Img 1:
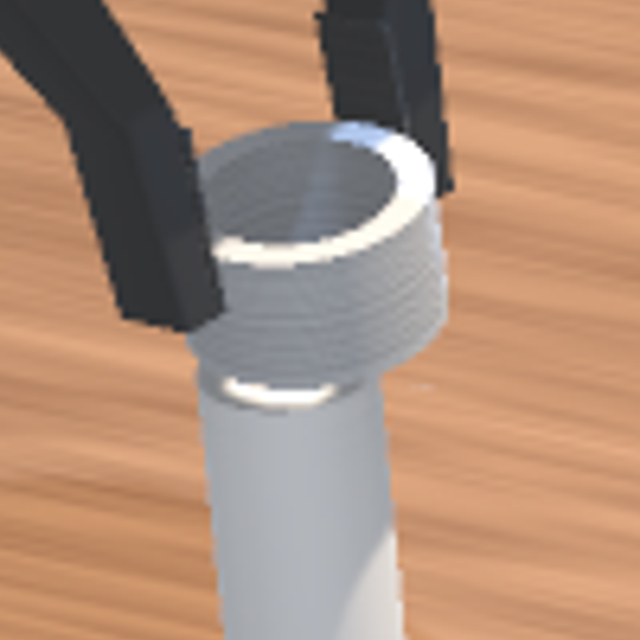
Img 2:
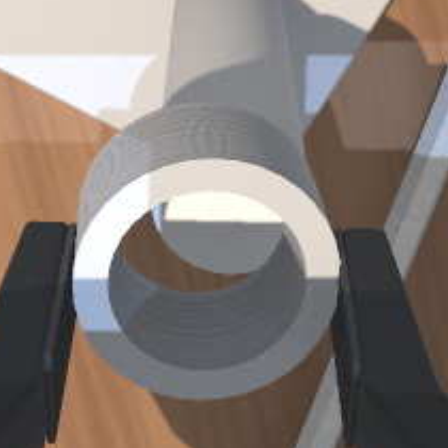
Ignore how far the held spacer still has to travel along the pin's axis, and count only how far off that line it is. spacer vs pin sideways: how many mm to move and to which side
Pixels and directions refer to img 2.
3 mm, right
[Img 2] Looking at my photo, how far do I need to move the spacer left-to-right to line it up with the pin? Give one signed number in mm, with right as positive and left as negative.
+3 mm
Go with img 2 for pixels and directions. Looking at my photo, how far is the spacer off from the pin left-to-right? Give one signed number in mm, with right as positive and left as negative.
-3 mm
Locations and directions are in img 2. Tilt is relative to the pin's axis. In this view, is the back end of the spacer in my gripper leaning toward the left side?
No
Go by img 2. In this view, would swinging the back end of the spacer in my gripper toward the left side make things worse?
No
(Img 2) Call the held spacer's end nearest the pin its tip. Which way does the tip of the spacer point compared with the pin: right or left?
Left
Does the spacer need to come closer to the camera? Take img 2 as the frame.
No.
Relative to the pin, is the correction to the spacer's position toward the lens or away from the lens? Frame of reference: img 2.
Away from the lens
